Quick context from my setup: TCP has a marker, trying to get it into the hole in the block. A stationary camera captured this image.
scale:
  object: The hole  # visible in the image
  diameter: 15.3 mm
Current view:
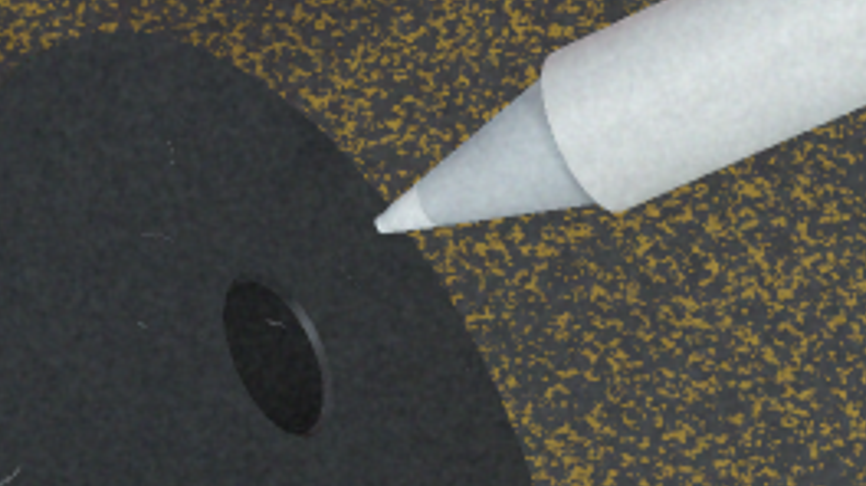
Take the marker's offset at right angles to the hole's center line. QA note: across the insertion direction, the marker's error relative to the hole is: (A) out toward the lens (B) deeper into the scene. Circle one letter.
A
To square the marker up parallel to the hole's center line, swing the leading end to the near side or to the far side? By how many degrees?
1° to the far side
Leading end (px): [380, 225]
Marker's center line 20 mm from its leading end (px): [570, 139]
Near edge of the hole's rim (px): [242, 372]
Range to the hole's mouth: 27.9 cm
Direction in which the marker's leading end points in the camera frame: [-0.84, 0.33, 0.43]
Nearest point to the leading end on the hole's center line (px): [446, 279]
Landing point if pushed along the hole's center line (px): [210, 305]
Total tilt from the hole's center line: 1°
